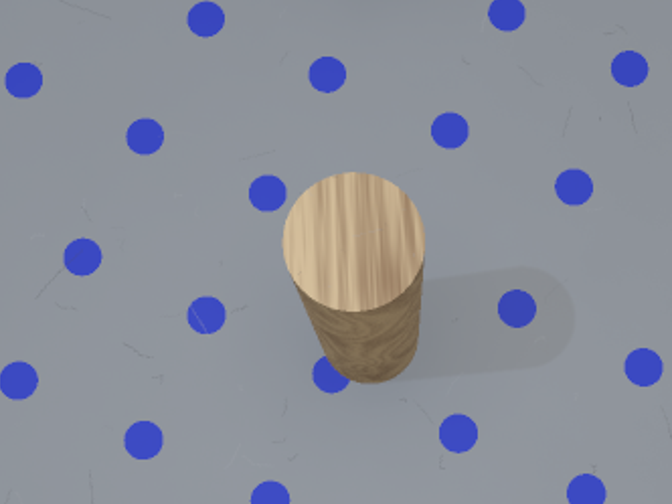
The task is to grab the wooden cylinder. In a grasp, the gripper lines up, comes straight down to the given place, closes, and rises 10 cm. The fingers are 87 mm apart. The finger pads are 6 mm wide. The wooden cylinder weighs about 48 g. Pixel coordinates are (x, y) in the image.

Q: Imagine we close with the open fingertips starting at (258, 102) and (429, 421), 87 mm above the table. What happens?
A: It's held firmly, and lifts cleanly.
